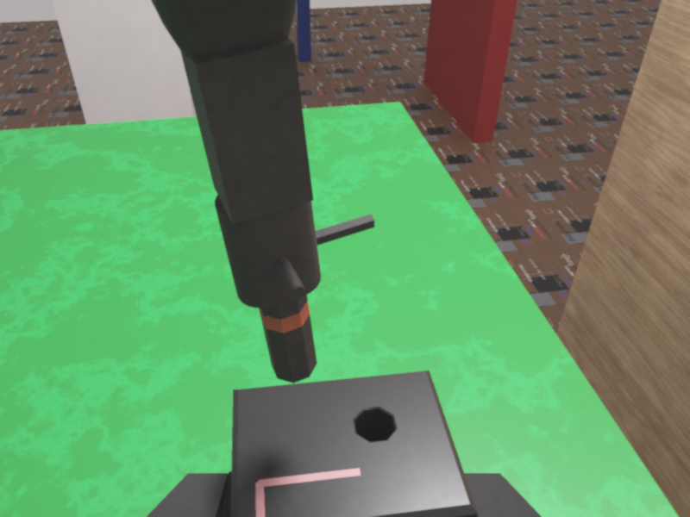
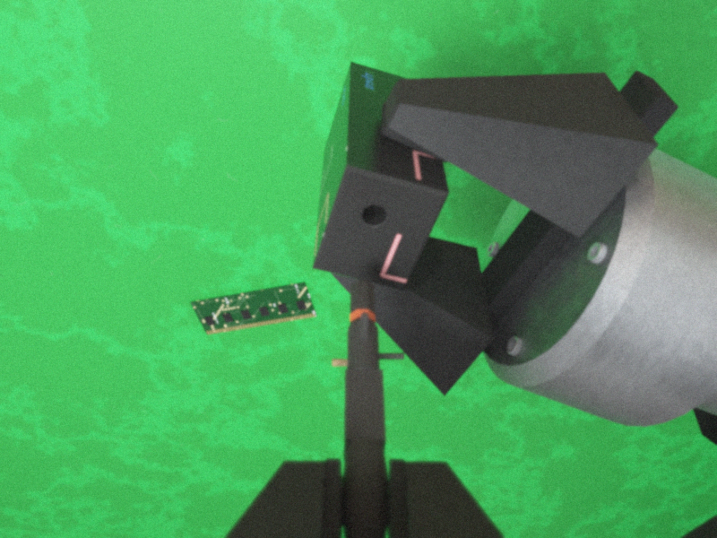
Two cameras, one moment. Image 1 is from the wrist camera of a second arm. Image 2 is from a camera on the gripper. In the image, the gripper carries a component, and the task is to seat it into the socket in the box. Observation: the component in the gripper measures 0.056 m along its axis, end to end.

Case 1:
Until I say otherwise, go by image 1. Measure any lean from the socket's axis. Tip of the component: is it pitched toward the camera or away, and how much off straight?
Away, 3°
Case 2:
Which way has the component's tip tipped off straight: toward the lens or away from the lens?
Away from the lens, by 3°.
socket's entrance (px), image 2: (374, 216)
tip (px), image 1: (294, 366)
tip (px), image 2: (362, 288)
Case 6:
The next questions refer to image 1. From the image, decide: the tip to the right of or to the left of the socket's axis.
left
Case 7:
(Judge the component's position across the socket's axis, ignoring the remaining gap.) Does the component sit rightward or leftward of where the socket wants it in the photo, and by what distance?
Leftward, 10.2 mm
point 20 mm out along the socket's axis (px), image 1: (380, 312)
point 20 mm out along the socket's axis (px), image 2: (375, 272)
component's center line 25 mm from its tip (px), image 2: (363, 383)
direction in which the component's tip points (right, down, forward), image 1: [0.07, 0.78, 0.63]
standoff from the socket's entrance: 13.0 mm
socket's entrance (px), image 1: (374, 423)
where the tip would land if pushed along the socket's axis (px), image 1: (299, 434)
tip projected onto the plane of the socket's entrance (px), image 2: (362, 251)
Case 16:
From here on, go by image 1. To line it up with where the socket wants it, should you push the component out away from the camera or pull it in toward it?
Push out
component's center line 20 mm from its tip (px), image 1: (269, 232)
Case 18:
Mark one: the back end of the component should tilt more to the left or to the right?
right
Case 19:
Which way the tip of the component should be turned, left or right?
It should be turned to the left.
